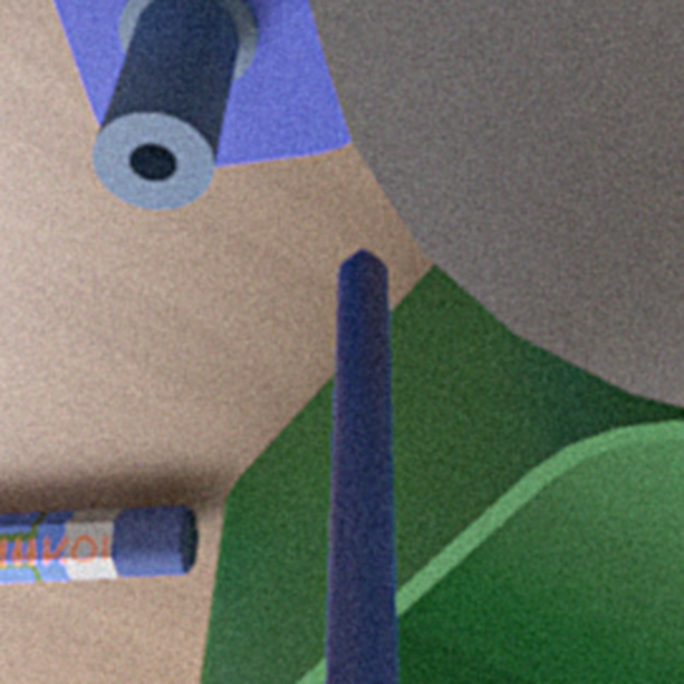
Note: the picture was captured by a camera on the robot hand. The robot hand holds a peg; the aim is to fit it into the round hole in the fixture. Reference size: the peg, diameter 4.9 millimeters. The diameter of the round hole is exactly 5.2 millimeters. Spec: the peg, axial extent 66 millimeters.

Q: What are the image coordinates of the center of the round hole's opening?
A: (153, 162)
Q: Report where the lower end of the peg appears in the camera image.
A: (363, 254)
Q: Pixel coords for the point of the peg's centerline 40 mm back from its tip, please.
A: (362, 623)
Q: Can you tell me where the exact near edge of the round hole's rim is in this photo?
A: (155, 143)
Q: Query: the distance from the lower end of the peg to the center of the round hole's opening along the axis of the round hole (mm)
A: 10.9 mm
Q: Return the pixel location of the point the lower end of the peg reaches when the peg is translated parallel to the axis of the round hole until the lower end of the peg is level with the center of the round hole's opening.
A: (366, 183)
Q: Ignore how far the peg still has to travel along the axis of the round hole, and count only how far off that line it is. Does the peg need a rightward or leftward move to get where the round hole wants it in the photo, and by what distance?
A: Leftward, 22.3 mm
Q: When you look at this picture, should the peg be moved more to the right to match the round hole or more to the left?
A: left
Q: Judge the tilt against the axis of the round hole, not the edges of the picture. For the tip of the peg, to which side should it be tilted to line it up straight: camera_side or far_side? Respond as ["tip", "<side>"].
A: ["tip", "camera_side"]
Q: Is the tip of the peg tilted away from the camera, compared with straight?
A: Yes
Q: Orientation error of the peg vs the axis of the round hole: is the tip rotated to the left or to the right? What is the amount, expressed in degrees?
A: left, 1°
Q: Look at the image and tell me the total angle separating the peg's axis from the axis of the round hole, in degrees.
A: 4°
